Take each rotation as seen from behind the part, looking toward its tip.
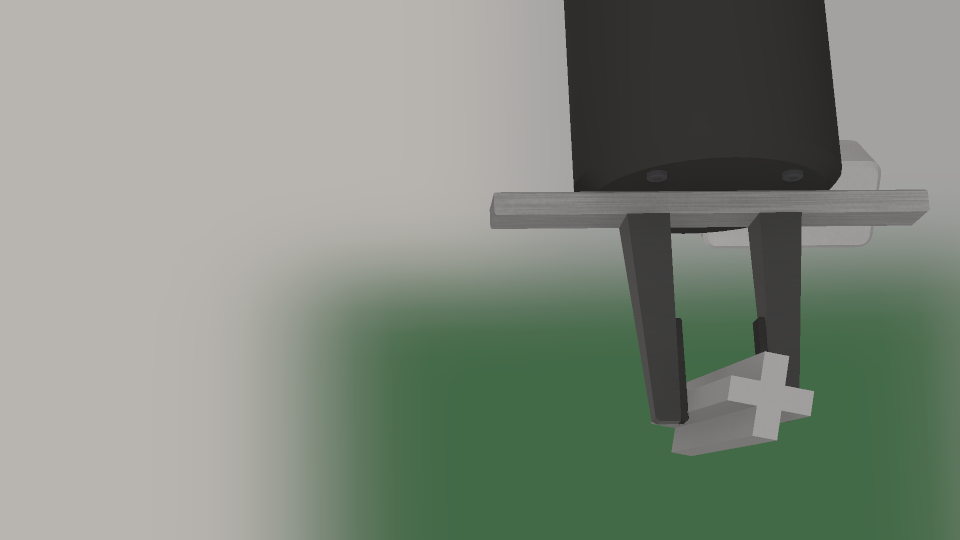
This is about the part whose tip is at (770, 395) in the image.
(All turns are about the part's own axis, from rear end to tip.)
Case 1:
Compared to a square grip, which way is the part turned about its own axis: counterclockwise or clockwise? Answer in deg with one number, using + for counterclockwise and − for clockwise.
12
